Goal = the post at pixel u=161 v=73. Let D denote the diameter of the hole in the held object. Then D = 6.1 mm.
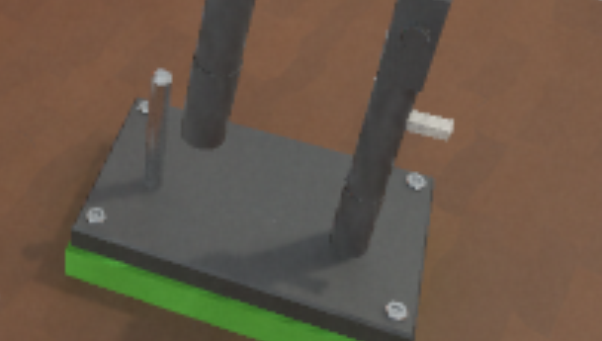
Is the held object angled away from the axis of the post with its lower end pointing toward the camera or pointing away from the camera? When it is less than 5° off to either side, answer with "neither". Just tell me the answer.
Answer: neither
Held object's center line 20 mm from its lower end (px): (215,71)
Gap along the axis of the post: 10.2 mm
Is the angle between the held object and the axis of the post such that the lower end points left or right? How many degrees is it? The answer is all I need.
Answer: Left, 3°
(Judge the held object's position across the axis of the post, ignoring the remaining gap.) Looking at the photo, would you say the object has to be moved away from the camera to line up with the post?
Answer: Yes
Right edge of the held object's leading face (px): (225,136)
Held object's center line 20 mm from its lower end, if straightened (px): (210,69)
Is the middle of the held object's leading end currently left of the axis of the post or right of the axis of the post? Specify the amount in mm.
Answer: Right, 11.4 mm
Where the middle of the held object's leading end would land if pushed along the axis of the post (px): (198,163)
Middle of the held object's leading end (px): (202,133)
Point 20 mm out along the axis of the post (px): (166,15)
